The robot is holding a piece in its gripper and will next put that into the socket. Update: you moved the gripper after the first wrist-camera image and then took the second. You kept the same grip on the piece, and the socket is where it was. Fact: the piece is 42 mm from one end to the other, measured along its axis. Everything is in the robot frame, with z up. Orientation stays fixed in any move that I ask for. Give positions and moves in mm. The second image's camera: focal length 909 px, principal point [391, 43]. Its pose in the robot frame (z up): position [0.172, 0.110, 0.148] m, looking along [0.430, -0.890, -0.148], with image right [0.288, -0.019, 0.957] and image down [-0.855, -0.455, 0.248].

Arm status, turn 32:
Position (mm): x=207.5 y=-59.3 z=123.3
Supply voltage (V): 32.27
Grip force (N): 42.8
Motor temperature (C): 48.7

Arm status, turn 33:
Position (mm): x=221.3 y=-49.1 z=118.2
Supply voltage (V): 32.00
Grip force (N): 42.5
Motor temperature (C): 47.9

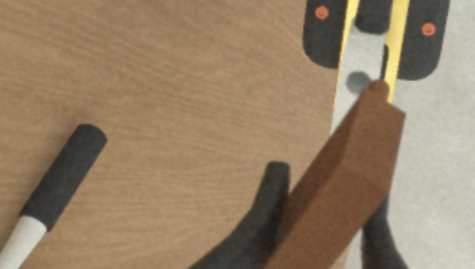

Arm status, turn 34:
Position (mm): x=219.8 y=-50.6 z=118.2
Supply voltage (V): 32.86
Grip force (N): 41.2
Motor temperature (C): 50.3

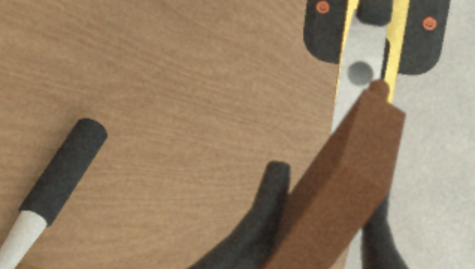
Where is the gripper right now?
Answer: x=219.8 y=-50.6 z=118.2
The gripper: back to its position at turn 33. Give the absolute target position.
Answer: x=221.3 y=-49.1 z=118.2
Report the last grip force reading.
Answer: 41.2 N
